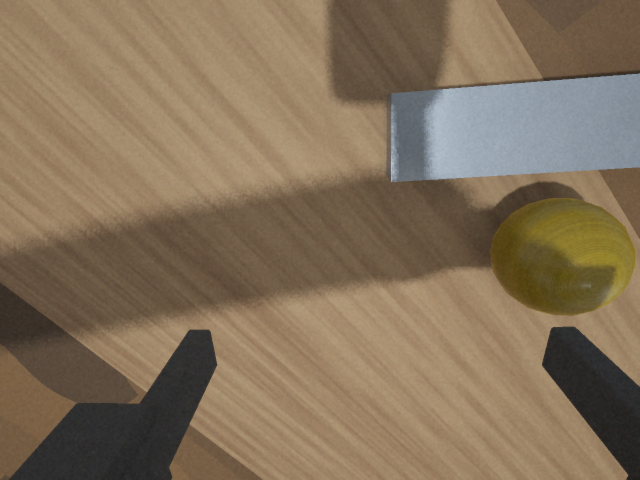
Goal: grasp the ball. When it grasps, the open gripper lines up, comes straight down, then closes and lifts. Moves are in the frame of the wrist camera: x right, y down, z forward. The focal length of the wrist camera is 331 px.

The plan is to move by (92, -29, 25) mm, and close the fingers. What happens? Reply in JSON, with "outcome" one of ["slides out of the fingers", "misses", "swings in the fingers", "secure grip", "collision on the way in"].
{"outcome": "secure grip"}

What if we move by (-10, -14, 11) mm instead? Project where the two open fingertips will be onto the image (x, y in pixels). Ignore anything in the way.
(199, 301) and (496, 297)

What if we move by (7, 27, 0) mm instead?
(233, 426) and (565, 430)

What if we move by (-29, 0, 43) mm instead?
(183, 317) and (416, 315)

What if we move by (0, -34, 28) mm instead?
(235, 247) and (497, 241)
